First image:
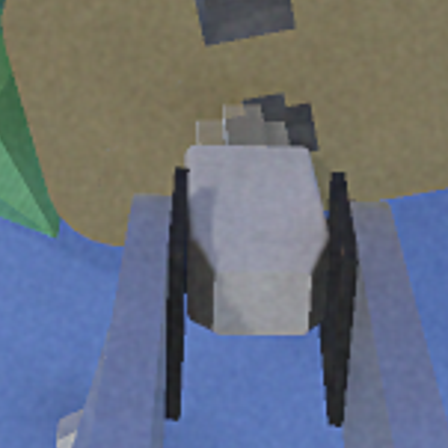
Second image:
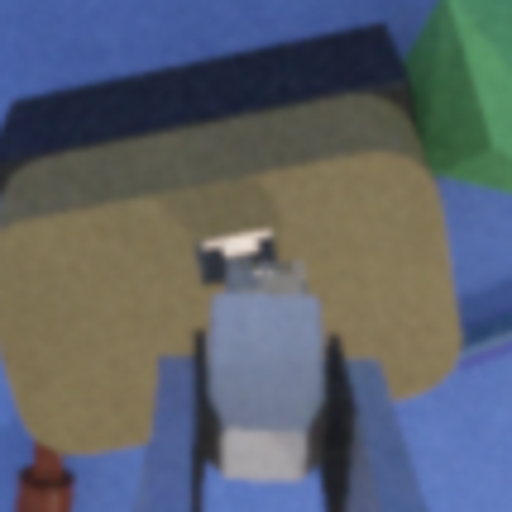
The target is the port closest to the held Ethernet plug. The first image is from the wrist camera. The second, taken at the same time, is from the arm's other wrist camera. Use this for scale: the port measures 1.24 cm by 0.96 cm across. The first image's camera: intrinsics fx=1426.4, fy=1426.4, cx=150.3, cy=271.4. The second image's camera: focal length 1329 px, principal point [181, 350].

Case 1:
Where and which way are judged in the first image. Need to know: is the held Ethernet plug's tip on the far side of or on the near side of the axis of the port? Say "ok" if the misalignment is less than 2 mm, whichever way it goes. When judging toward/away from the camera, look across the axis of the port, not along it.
ok
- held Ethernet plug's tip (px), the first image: [240, 143]
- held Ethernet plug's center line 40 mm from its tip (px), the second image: [264, 426]
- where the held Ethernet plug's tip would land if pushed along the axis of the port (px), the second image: [263, 264]
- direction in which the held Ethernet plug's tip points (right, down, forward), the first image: [0.01, -0.45, 0.90]
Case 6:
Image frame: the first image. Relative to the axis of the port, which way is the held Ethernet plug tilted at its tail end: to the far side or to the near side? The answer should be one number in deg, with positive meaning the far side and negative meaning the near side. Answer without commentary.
-3
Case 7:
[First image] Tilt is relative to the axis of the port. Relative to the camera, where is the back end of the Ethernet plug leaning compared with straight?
Toward the camera
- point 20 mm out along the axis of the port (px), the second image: [239, 315]
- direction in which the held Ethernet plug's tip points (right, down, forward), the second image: [0.06, -0.52, 0.85]
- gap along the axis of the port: 5.0 mm
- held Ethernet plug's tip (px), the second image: [264, 278]
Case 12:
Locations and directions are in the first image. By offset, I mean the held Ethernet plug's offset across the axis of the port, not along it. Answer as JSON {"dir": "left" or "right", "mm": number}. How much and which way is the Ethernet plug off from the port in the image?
{"dir": "left", "mm": 4.2}
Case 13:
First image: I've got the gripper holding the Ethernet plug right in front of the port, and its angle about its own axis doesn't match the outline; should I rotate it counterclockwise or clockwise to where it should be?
Rotate it 13° counterclockwise.
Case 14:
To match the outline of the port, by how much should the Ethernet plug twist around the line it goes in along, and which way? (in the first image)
Anticlockwise, 13°.
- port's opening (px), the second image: [236, 258]
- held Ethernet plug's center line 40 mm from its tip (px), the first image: [257, 276]
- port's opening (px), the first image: [270, 135]
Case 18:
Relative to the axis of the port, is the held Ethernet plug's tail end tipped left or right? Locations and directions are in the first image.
right
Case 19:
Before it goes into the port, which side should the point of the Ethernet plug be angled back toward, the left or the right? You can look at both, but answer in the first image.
It should be angled back toward the right.
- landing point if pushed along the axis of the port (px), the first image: [239, 128]
